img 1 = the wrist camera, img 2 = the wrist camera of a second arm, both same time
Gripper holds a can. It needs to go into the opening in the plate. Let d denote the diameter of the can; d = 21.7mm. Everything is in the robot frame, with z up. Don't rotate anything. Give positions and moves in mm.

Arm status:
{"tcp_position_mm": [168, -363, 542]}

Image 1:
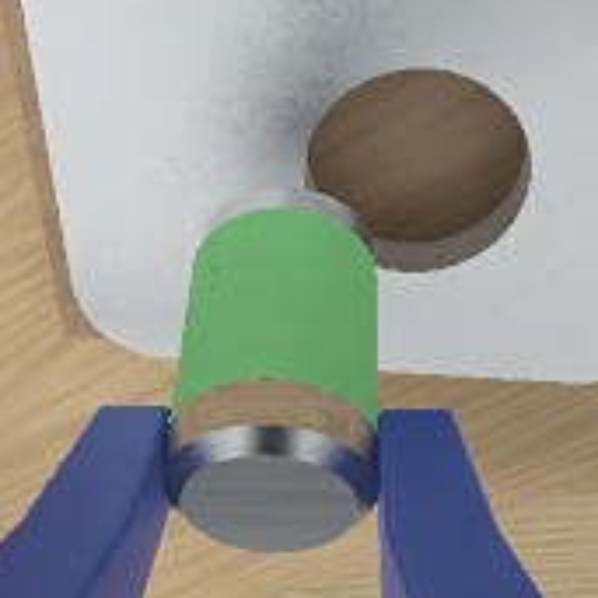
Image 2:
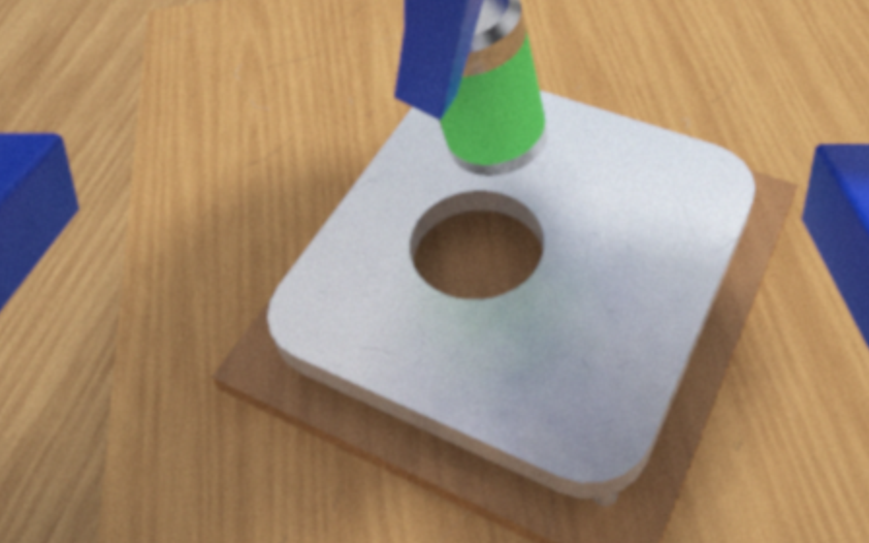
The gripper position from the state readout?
[168, -363, 542]
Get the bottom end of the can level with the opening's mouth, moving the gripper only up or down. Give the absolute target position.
[168, -363, 527]
